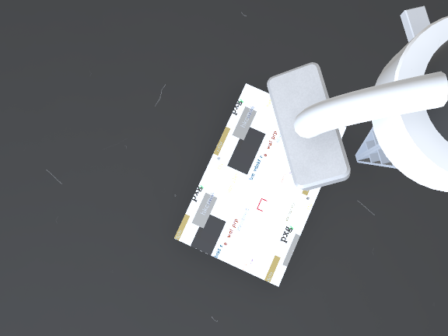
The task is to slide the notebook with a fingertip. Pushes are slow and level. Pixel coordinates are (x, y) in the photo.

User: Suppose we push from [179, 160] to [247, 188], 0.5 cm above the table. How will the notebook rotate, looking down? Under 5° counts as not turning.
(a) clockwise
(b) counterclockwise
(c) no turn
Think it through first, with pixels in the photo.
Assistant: In the photo, it goes mostly right.
The center of mass is at [260, 182].
The push's line passes below the center of mass.
Pushing right, below the center of mass, turns it counterclockwise.
Answer: b
